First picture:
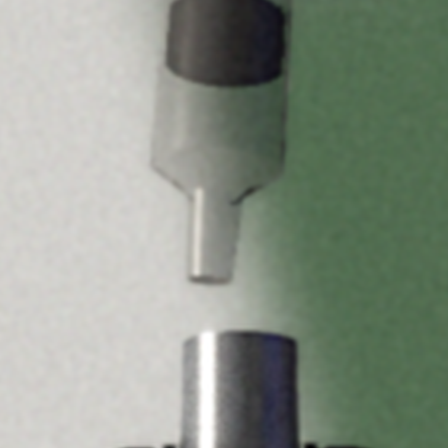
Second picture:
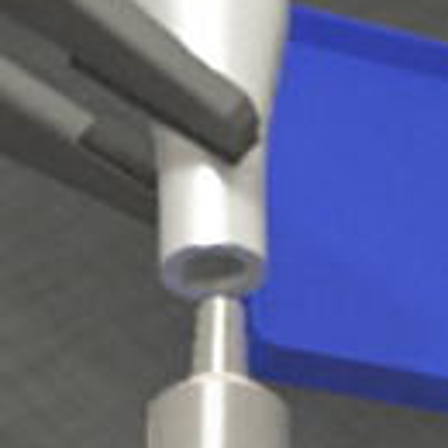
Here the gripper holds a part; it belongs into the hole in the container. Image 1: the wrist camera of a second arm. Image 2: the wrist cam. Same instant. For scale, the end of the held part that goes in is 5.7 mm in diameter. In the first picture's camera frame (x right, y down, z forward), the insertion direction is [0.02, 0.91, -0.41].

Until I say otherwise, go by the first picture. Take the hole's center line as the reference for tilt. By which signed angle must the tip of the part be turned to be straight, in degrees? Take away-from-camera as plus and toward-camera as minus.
-3°
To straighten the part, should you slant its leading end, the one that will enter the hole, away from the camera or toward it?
toward
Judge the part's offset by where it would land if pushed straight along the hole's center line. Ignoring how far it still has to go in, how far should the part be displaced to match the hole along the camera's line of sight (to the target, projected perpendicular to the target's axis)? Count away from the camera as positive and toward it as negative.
-0.7 mm
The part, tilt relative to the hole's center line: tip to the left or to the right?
left
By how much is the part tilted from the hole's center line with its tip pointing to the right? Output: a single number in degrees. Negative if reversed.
-3
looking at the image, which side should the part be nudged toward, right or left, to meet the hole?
right
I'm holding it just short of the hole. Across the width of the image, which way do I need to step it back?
To the right.
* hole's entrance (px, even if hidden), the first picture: (240, 344)
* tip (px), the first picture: (209, 280)
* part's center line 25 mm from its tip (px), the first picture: (225, 46)
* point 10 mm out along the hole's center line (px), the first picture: (240, 244)
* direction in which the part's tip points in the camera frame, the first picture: [-0.04, 0.93, -0.37]
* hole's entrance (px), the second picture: (214, 272)
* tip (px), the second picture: (221, 308)
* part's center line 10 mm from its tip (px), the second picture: (219, 397)
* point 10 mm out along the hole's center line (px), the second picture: (216, 354)
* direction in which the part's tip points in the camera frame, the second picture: [0.00, -0.91, 0.42]
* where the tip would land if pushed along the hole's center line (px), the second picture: (220, 256)
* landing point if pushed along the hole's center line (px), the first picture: (208, 345)
